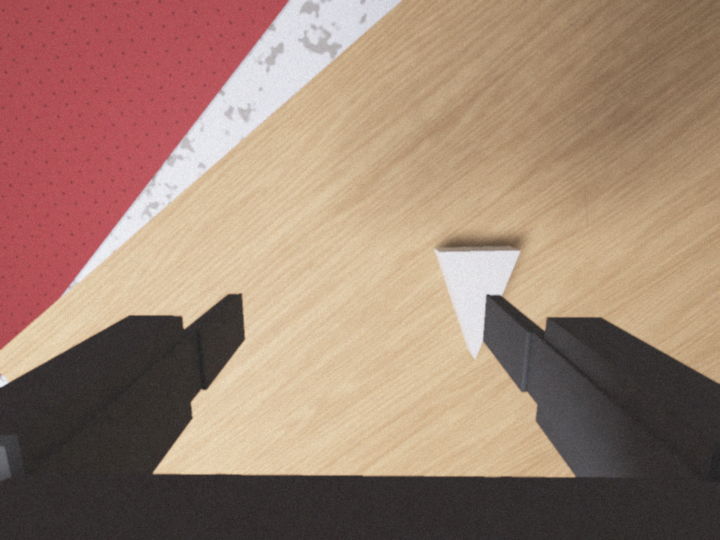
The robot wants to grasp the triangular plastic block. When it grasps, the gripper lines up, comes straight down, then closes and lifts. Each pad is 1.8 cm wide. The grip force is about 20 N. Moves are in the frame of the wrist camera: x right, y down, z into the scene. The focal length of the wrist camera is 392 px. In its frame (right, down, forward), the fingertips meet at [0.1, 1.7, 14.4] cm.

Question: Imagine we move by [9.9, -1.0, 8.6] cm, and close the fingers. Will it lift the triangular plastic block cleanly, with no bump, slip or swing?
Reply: No

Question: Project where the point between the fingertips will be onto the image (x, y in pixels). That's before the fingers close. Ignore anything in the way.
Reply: [531, 282]

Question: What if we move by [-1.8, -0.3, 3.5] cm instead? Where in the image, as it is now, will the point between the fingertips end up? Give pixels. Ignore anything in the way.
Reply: [322, 301]

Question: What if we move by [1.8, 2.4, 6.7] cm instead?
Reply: [396, 347]
